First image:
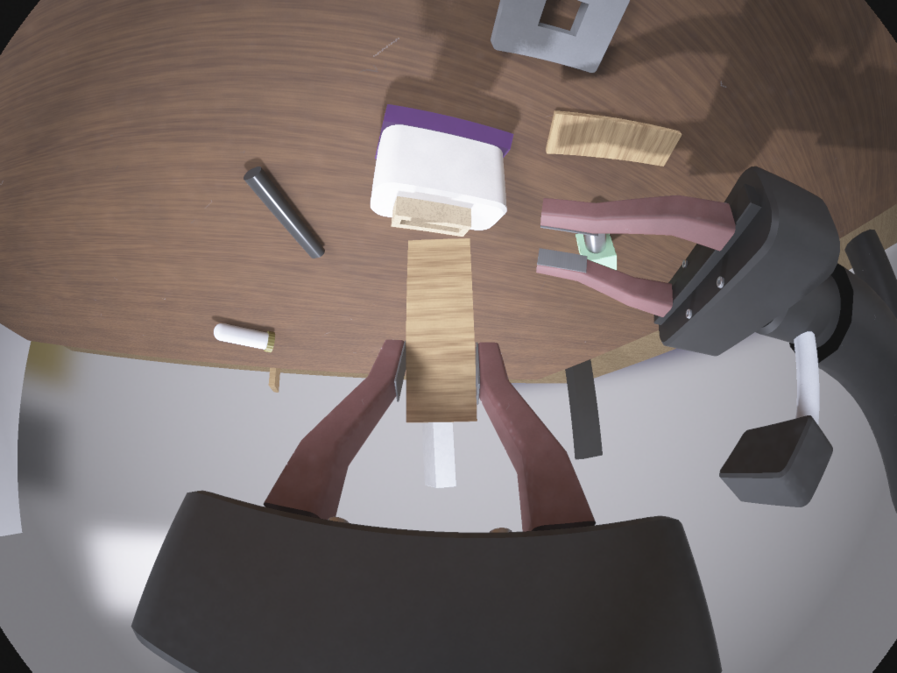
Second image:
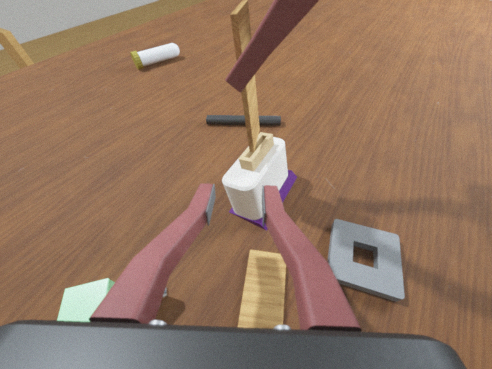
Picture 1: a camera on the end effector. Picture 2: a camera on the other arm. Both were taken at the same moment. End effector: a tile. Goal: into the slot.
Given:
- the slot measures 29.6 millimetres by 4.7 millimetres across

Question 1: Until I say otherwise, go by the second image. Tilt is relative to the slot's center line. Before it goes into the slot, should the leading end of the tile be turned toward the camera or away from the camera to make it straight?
toward
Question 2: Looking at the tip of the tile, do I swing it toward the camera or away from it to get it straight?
Toward
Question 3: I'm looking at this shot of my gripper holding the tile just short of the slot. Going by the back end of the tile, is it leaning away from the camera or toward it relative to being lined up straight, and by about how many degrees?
Toward the camera, 3°
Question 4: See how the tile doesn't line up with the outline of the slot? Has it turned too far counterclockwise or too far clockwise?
counterclockwise
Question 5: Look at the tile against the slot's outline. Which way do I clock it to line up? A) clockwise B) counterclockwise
A
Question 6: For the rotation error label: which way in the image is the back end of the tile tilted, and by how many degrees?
Right, 4°
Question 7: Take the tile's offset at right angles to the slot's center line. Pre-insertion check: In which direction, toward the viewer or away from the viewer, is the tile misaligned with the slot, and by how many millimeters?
Toward the viewer, 4 mm
